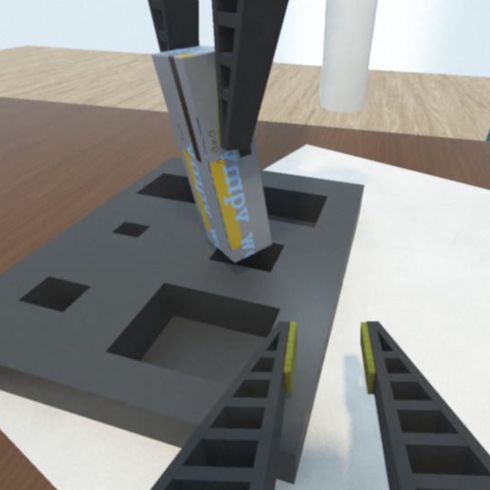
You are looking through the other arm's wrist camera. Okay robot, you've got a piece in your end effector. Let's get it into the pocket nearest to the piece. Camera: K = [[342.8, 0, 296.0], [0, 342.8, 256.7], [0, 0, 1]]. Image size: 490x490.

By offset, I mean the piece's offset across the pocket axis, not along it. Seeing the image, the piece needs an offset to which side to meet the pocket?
The right

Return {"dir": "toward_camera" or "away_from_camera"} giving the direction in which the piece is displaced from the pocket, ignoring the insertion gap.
{"dir": "toward_camera"}

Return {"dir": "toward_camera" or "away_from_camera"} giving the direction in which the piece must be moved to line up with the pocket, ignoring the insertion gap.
{"dir": "away_from_camera"}

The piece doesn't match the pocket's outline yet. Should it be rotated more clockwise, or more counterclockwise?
It should be rotated more counterclockwise.

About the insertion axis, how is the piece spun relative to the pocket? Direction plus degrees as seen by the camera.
CW 37°

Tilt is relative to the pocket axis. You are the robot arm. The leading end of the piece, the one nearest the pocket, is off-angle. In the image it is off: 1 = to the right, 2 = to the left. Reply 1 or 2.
1

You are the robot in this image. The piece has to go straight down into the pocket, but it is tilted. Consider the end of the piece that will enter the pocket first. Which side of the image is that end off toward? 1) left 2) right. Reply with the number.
2

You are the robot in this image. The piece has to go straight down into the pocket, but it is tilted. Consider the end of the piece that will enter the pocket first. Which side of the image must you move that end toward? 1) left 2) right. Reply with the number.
1

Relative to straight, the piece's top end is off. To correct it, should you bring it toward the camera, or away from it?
toward
